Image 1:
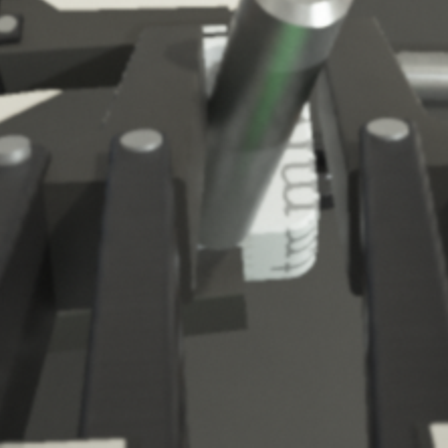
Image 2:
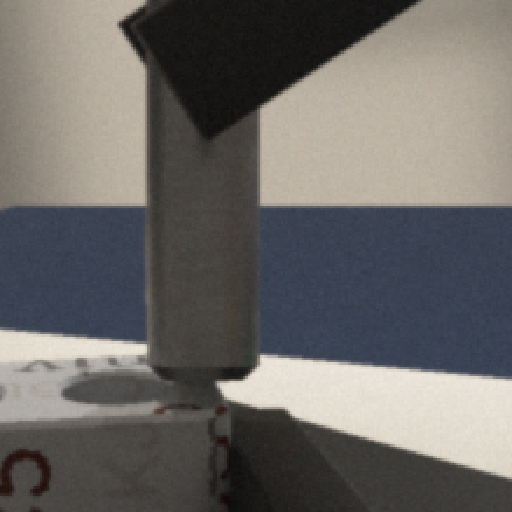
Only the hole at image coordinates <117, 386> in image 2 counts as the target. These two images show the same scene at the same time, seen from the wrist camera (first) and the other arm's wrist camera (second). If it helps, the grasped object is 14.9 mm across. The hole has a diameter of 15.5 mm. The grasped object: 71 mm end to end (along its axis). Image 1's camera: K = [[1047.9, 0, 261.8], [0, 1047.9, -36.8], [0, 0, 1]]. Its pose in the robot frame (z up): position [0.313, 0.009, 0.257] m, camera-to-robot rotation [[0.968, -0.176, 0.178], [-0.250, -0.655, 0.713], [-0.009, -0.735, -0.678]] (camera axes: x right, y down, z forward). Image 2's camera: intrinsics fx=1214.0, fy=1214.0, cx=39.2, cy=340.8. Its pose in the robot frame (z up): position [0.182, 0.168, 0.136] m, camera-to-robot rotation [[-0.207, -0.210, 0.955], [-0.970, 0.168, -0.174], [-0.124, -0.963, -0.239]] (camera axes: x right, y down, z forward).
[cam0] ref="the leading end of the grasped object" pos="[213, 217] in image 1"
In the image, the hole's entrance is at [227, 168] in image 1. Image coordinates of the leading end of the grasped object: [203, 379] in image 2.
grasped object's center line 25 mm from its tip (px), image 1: [238, 148]
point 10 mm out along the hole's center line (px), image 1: [226, 139]
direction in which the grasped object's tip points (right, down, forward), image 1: [-0.21, 0.64, 0.74]
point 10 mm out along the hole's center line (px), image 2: [115, 314]
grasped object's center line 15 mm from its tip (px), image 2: [202, 266]
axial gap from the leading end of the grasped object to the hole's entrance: 1 mm
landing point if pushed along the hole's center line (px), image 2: [203, 388]
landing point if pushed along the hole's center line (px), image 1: [213, 220]
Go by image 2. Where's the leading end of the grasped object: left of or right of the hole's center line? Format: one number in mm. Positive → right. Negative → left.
+11
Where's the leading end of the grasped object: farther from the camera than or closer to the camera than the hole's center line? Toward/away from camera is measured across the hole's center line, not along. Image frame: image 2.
closer
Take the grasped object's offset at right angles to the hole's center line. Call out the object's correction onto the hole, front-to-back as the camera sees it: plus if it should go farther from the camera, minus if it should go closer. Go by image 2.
+2 mm
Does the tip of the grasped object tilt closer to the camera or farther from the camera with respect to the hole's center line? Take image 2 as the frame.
closer
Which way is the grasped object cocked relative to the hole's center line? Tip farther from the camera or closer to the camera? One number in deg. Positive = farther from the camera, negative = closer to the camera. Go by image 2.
-12
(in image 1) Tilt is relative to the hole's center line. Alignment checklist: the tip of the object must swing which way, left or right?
right
